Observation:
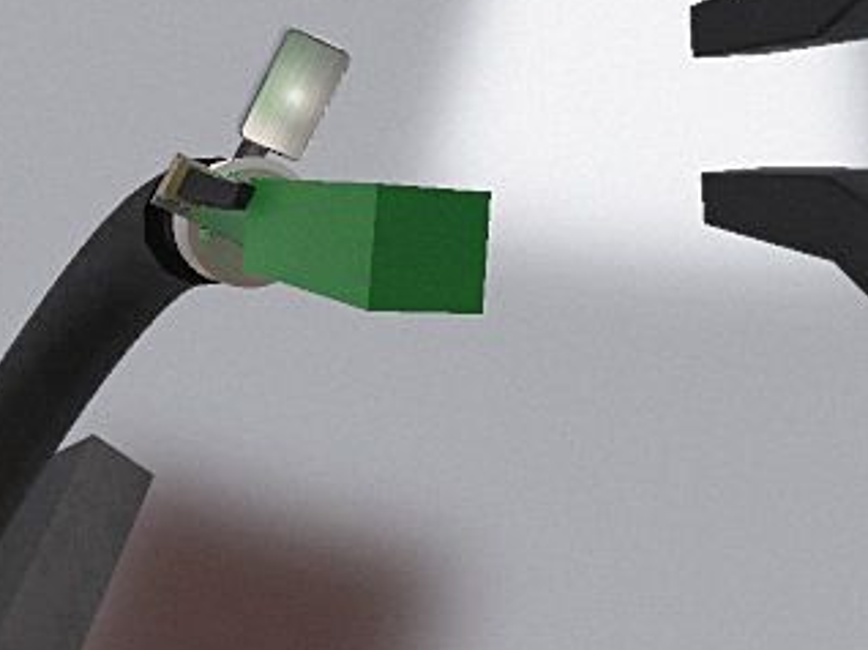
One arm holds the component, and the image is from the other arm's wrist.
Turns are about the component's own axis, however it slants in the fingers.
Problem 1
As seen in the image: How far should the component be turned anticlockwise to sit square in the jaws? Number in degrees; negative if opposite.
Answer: -22

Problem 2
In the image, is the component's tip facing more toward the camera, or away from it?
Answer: toward

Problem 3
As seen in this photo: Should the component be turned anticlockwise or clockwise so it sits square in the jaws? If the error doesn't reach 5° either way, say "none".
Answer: clockwise
